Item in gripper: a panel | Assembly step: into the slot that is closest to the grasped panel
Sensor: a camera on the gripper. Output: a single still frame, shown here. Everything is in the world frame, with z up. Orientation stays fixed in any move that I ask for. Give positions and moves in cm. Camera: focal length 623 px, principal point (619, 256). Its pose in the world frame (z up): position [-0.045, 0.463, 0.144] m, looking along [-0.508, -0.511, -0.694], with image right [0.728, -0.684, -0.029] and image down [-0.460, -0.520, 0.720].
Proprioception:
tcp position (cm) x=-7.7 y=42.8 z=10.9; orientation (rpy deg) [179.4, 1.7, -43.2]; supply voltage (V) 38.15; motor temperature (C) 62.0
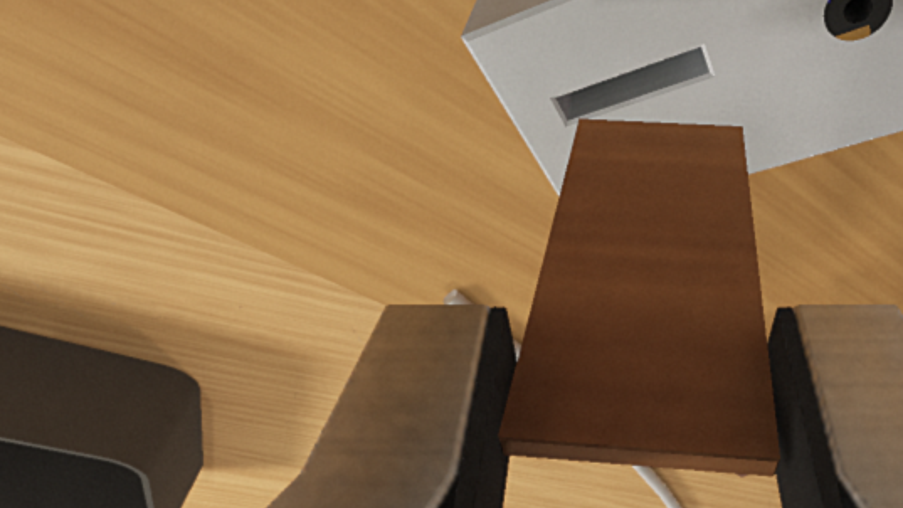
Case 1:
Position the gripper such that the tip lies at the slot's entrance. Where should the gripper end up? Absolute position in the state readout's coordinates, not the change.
x=-8.1 y=43.0 z=9.5
